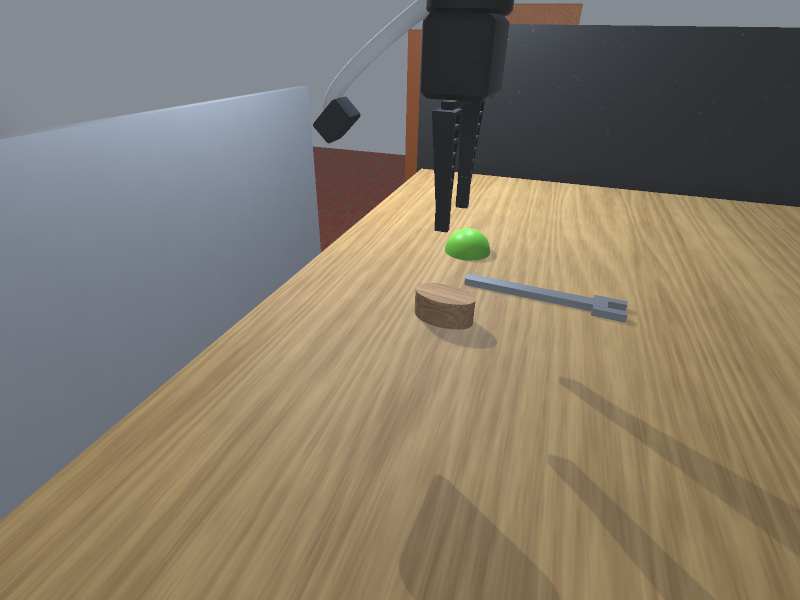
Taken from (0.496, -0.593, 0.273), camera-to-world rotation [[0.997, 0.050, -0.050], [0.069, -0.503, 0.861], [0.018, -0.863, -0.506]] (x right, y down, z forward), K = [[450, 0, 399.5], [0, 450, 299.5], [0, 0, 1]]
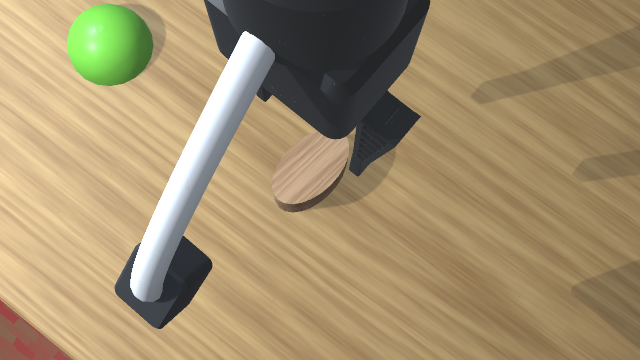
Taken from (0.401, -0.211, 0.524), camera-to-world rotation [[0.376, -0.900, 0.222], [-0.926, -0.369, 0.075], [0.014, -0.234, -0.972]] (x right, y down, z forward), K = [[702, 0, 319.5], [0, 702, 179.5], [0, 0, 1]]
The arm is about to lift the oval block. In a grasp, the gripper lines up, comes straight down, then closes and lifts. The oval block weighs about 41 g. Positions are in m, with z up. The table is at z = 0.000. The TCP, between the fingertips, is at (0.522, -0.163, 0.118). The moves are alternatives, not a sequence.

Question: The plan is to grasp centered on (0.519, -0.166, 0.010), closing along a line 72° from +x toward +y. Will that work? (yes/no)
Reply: yes

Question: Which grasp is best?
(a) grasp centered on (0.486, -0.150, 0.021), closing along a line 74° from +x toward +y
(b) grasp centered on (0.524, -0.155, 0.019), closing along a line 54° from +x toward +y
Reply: (b)

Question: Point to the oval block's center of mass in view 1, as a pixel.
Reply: (444, 305)
